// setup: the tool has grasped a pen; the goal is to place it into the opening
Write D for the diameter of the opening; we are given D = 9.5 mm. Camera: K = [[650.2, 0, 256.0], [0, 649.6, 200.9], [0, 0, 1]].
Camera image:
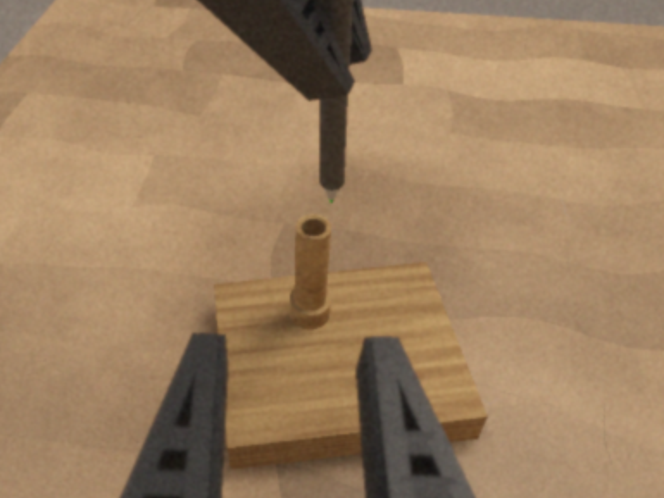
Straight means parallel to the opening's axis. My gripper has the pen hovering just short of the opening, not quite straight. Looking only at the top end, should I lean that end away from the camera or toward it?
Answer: Away from the camera.
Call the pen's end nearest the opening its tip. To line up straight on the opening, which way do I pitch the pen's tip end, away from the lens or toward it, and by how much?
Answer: Toward the lens, 7°
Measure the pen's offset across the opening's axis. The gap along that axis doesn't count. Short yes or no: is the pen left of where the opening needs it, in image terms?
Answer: No
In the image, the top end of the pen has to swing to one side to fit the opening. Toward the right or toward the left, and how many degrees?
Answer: Toward the right, 2°
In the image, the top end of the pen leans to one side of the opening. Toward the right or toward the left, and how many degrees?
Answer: Toward the left, 2°
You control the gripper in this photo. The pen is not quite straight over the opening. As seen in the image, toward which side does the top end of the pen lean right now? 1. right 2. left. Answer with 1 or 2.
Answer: 2
